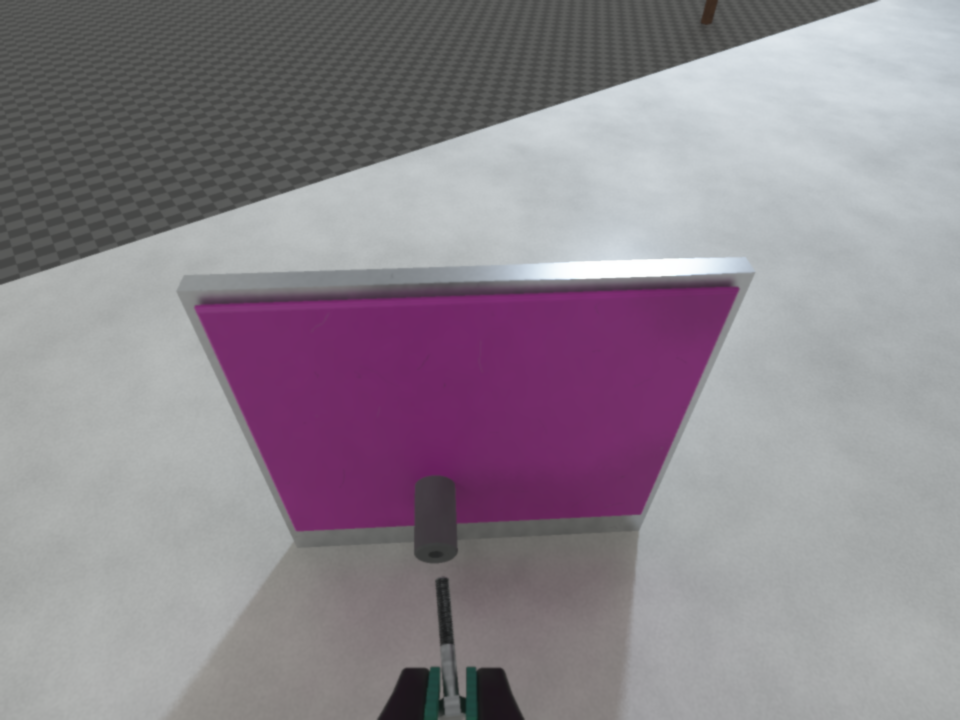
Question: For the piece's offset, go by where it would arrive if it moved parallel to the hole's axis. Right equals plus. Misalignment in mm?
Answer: 1.2 mm
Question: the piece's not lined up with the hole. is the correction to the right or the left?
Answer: to the left
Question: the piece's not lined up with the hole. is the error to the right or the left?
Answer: to the right
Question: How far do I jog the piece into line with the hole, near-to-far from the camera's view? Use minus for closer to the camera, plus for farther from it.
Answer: -2.0 mm
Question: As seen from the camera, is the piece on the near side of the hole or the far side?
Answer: far
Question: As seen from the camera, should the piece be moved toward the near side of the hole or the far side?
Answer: near
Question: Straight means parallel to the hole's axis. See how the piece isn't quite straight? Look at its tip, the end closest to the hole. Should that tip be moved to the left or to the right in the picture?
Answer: Right
